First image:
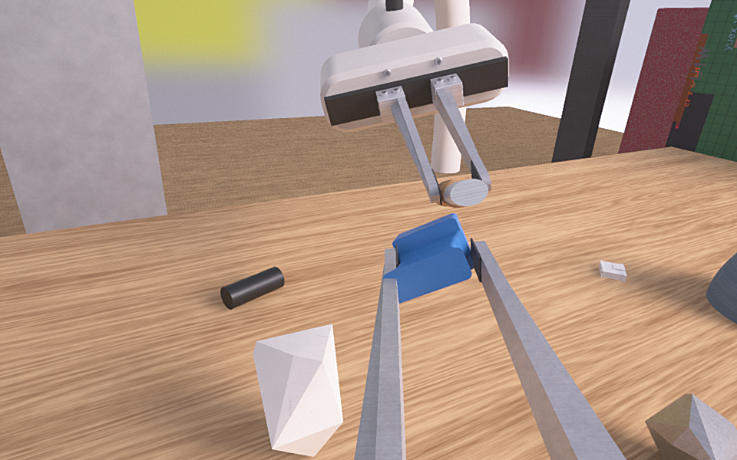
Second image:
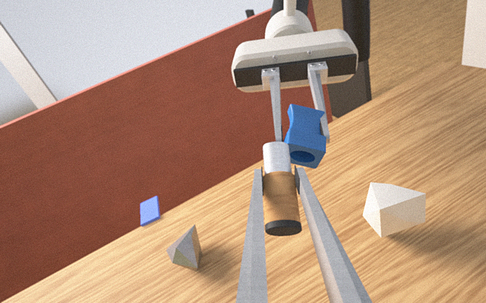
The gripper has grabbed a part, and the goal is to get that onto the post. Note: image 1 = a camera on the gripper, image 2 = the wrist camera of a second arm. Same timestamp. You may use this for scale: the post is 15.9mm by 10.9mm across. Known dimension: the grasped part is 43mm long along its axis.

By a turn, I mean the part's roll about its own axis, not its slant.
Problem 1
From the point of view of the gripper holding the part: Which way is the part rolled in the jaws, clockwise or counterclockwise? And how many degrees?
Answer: Counterclockwise, 18°
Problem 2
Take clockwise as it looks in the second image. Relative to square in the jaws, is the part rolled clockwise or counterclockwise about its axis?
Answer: Clockwise
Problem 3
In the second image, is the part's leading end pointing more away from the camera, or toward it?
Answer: Toward
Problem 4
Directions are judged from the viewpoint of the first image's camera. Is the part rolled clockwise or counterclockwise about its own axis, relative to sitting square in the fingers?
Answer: Counterclockwise
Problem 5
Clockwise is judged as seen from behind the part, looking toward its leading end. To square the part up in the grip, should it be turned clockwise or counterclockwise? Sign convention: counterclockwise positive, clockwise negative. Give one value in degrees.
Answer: -18
